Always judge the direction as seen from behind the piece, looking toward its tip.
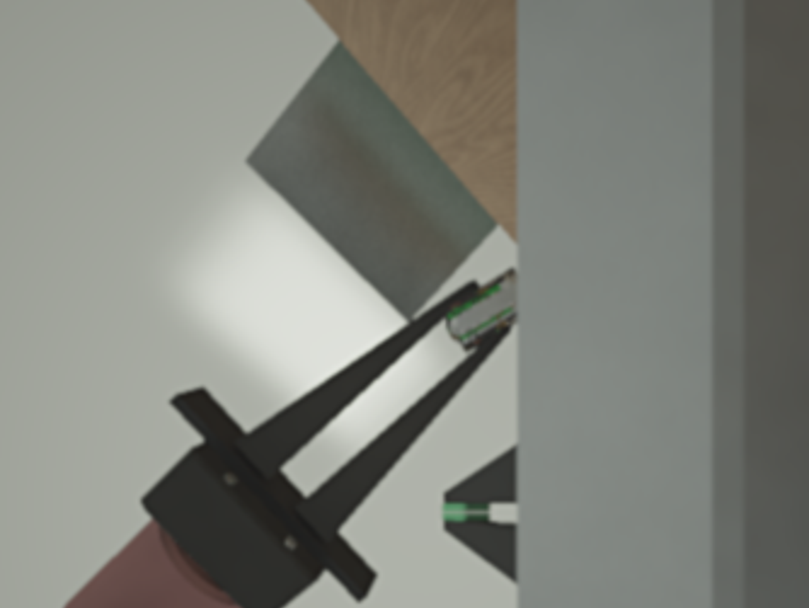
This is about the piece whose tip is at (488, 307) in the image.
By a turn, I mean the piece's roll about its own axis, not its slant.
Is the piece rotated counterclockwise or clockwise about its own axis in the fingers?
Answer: counterclockwise
